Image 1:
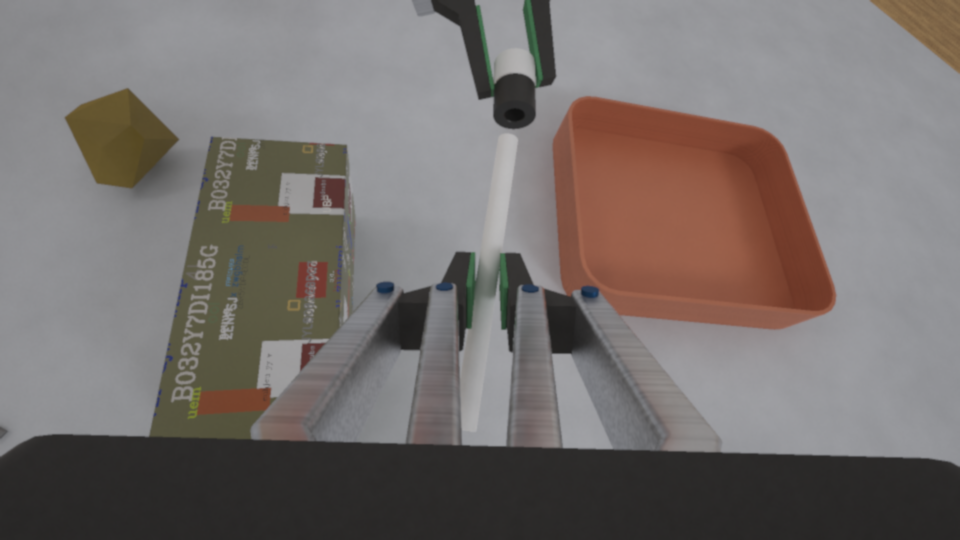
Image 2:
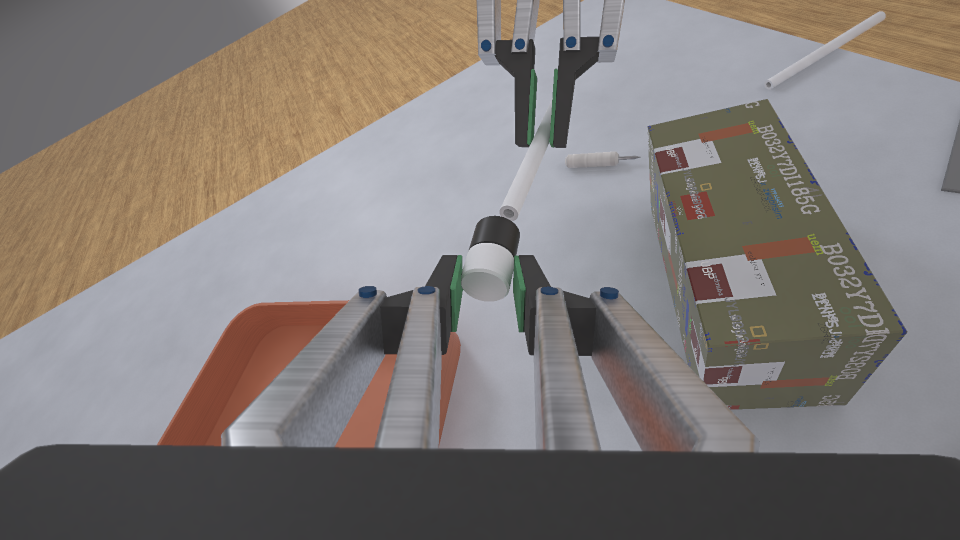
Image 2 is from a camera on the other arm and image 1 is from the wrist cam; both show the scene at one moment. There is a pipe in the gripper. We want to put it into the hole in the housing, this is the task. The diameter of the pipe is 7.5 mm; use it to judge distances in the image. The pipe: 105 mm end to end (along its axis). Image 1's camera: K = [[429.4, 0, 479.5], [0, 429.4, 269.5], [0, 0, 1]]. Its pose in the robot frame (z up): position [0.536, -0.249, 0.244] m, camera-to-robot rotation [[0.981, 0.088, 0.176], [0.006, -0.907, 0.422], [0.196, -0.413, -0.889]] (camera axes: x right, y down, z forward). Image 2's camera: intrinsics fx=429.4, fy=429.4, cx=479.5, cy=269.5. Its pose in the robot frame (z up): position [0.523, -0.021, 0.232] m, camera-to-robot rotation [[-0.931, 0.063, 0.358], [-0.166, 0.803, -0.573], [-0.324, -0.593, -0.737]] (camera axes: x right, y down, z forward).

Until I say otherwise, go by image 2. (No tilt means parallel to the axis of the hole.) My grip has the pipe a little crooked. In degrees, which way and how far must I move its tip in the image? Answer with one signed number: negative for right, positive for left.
-7°
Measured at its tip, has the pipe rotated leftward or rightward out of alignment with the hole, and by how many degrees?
Leftward, 7°
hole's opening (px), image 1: [514, 115]
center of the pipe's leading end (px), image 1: [508, 139]
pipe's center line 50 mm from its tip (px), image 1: [489, 261]
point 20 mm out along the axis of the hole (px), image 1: [514, 159]
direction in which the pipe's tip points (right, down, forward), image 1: [0.15, -0.94, 0.30]
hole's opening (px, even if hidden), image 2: [497, 233]
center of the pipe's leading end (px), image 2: [508, 213]
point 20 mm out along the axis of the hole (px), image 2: [506, 198]
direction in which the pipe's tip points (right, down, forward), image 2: [-0.32, 0.70, -0.63]
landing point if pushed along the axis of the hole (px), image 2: [504, 233]
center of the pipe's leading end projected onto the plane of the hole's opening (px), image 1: [508, 115]
